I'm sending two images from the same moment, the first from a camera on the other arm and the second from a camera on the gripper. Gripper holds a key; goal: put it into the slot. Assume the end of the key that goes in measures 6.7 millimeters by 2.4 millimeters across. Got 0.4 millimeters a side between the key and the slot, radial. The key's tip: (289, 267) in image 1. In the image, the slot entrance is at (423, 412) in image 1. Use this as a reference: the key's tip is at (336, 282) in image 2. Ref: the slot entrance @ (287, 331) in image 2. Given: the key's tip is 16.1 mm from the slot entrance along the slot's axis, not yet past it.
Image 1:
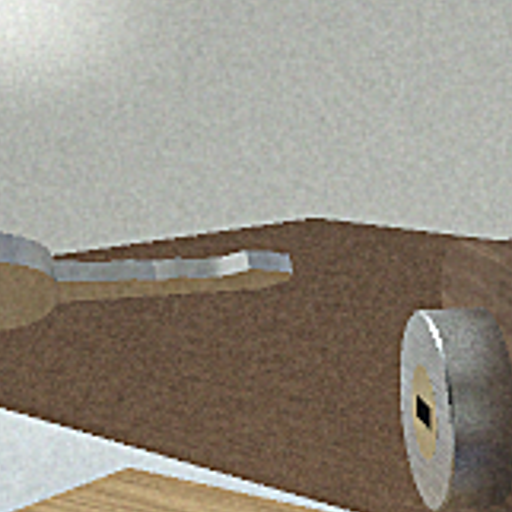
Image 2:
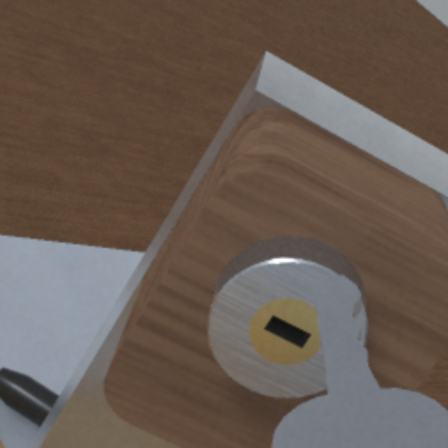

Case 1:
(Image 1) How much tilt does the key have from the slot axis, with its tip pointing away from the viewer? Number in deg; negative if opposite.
6
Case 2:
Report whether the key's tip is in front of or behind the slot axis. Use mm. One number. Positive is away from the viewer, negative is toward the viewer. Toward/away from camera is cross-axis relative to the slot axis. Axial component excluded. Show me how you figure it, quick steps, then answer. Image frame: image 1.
Image 1: tip at (289, 267), slot at (423, 412)
Image 2: tip at (336, 282), slot at (287, 331)
Let g be the gap along the axis, d the offset away from image 1's camera, and s the offset downward in image 1
s ≈ -19.5 mm
In image 1 it looks 14.7 mm out along the axis: 0.97 g + 0.24 d + 0.02 s = 14.7
In image 2 it looks 6.3 mm across the axis (right is positive): -0.98 d - 0.2 s = 6.3
Solving: g = 16.2 mm, d = -2.4 mm
Answer: -2.4
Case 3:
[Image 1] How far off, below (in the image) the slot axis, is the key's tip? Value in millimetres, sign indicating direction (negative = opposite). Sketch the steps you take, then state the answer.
Tip at (289, 267), slot at (423, 412)
Gap along the axis ≈ 16.1 mm
Pushed straight in, it lands at (416, 261)
Its miss has a component of 150.8 px toward the top of the picture
Scale that way ≈ 7.75 px/mm
Offset = 150.8 / 7.75 = 19.5 mm
Answer: -19.5
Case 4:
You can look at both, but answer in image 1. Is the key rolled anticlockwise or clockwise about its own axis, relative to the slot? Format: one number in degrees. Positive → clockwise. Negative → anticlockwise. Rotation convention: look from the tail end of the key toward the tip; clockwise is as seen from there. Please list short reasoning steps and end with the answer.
Across its tip, its midline runs from (287, 258) to (291, 276)
Matched to the slot, that would run from (288, 257) to (289, 277)
So it's rolled about 33° anticlockwise
Answer: -33
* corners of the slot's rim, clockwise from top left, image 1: (416, 393), (431, 408), (431, 432), (416, 415)
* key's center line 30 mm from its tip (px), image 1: (26, 282)
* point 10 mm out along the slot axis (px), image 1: (348, 419)
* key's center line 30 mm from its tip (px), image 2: (360, 418)
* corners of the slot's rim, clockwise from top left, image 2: (272, 314), (311, 334), (302, 348), (263, 329)
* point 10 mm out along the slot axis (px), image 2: (284, 365)
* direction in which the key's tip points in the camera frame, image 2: [-0.16, -0.36, 0.92]
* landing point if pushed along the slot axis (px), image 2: (336, 233)
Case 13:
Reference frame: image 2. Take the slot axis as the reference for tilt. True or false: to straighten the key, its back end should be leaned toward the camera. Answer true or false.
true
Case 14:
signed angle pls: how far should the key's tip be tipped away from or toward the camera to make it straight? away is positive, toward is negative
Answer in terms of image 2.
+3°
